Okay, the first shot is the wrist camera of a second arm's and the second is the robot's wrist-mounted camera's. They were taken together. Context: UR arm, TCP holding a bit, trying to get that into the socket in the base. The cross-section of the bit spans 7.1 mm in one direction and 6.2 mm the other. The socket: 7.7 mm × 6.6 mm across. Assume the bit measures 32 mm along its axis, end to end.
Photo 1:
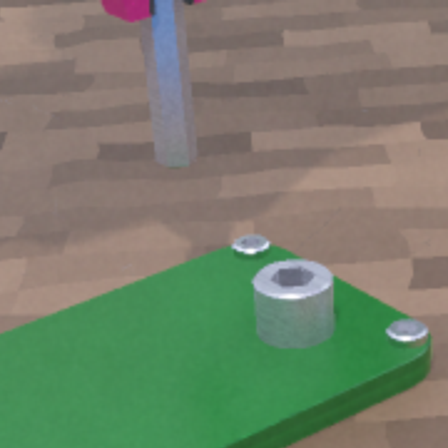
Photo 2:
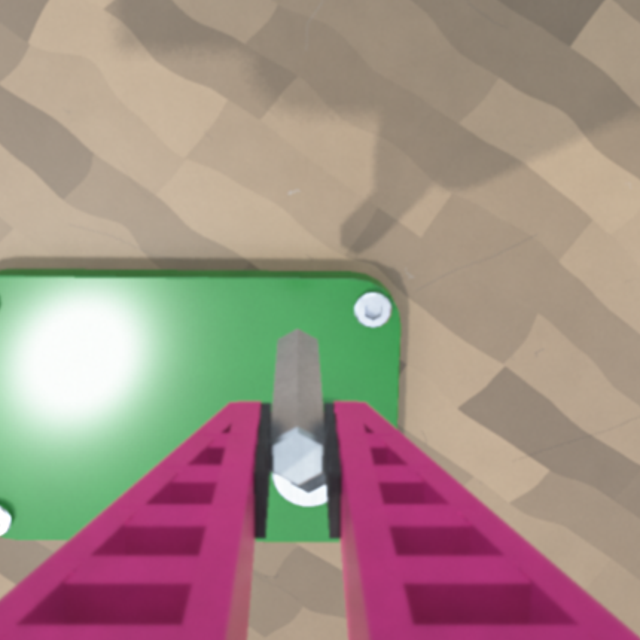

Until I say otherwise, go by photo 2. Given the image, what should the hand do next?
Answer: Shift the bit 1 mm to the right and 28 mm away from the viewer. Then push it straight in.
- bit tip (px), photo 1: (177, 161)
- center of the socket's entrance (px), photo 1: (292, 277)
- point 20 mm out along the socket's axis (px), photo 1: (285, 159)
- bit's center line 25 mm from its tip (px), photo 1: (161, 9)
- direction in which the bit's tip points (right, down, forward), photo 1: [0.05, 0.77, 0.64]
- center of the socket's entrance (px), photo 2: (308, 474)
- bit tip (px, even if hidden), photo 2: (297, 349)
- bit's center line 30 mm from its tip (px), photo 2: (297, 450)
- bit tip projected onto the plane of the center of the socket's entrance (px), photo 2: (297, 323)
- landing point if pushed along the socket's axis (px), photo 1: (184, 226)
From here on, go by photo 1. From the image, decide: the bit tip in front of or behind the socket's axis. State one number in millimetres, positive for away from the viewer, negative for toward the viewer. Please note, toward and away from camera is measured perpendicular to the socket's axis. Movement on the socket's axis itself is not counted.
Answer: 22
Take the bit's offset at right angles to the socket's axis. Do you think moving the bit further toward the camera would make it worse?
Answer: No
